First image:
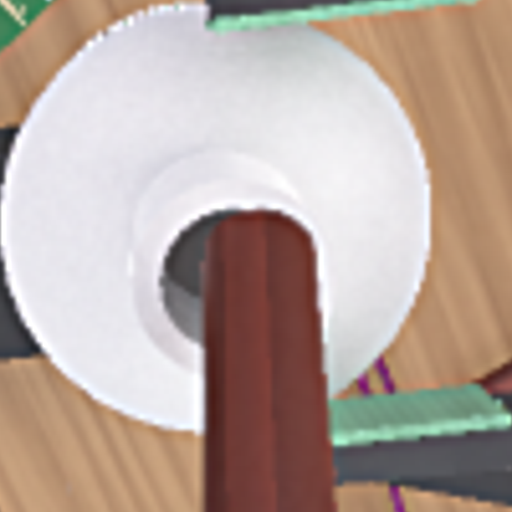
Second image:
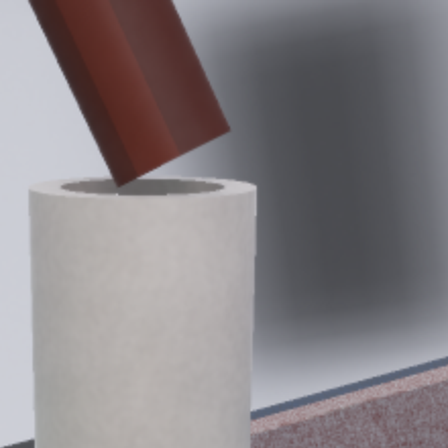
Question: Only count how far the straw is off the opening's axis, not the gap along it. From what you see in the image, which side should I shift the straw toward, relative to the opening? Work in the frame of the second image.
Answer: The left
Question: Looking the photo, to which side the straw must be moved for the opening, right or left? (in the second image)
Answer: Left
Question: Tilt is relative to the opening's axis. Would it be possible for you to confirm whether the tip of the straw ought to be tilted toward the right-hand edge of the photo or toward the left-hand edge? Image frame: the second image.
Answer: It ought to be tilted toward the left-hand edge.
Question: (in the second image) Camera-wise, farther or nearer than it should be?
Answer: Nearer
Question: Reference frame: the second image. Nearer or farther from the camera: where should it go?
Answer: farther
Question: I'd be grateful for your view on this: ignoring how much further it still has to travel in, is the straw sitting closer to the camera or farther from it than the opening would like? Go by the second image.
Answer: closer
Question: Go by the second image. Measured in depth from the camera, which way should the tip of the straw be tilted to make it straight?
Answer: Away from the camera
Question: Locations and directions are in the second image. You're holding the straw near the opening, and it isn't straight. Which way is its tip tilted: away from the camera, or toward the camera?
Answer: toward
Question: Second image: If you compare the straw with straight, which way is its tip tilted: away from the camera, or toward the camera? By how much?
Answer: Toward the camera, 5 degrees
